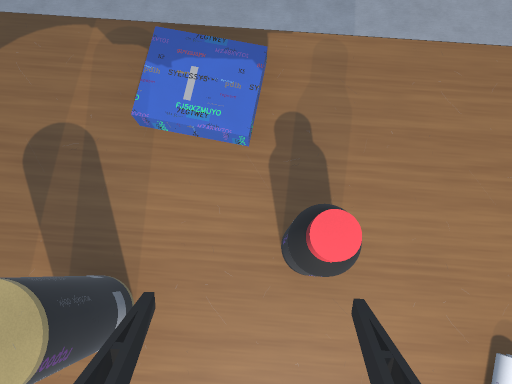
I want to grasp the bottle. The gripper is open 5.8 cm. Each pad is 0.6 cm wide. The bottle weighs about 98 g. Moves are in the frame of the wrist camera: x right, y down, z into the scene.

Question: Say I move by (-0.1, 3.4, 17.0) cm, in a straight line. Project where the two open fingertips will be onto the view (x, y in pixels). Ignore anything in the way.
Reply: (214, 283) and (294, 285)

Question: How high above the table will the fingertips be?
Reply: 2.2 cm

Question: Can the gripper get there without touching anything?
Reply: Yes.
